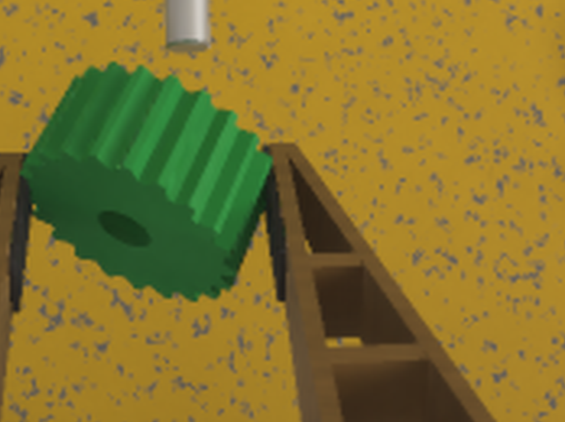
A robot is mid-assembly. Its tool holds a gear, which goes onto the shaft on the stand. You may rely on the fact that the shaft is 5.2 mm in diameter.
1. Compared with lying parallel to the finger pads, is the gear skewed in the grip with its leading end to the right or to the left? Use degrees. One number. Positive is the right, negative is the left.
26
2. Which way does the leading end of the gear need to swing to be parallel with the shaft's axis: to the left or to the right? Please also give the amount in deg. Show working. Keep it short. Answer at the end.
Leading end at (169, 139)
10 mm back along its center line: (129, 218)
If it were straight, that would be at (171, 236)
The difference has a component of 40.5 px to the left
At about 9.49 px/mm, that's 40.5 / 9.49 = 4.3 mm
Its back end leans asin(4.3 / 10) = 25° that way, so its leading end points to the right
Answer: left, 25°
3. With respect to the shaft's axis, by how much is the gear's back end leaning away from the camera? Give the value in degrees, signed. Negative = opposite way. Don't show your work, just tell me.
-21
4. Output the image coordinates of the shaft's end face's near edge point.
(188, 42)
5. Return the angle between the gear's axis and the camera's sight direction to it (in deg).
62°
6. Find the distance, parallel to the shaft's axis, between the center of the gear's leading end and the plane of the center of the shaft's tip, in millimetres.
9.2 mm
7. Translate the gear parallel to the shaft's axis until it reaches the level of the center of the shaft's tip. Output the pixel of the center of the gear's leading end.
(167, 55)
